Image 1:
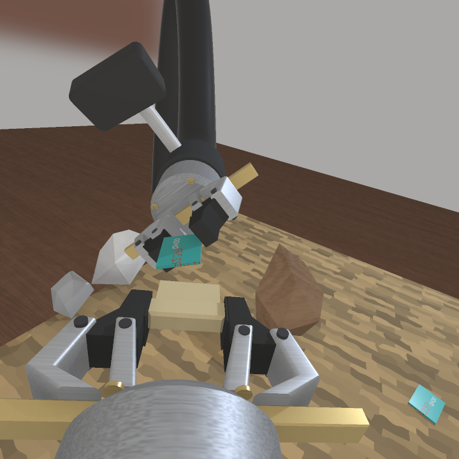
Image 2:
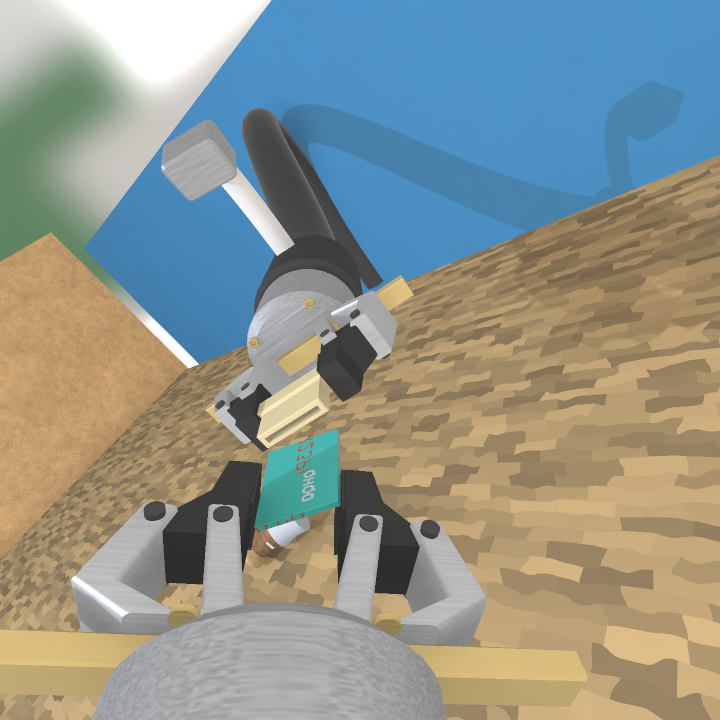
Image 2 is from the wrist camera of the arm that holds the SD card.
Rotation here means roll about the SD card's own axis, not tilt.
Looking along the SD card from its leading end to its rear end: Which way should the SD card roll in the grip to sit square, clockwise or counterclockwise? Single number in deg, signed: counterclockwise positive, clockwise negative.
29
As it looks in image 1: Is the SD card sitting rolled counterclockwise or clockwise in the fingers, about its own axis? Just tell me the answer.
Clockwise
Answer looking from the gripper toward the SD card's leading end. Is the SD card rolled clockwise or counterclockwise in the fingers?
Counterclockwise
